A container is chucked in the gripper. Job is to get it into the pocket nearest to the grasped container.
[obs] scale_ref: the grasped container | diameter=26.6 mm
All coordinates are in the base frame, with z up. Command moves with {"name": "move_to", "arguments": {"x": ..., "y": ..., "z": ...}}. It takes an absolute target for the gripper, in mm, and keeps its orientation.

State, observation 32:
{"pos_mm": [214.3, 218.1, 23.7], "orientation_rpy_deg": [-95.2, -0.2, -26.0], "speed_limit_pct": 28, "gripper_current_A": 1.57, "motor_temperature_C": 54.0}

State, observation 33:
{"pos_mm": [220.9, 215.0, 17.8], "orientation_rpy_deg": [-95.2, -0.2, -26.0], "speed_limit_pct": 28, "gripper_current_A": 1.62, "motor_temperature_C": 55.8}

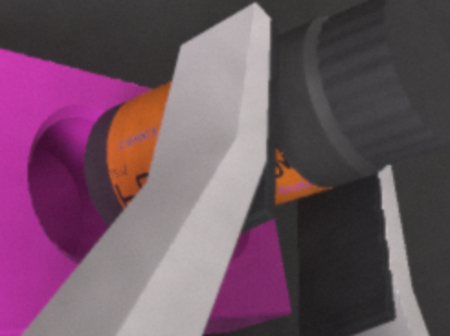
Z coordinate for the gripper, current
17.8

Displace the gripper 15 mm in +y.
{"name": "move_to", "arguments": {"x": 220.9, "y": 230.0, "z": 17.8}}

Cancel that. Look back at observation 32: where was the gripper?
[214.3, 218.1, 23.7]

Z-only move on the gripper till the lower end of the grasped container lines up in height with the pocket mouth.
{"name": "move_to", "arguments": {"x": 220.9, "y": 215.0, "z": 11.4}}
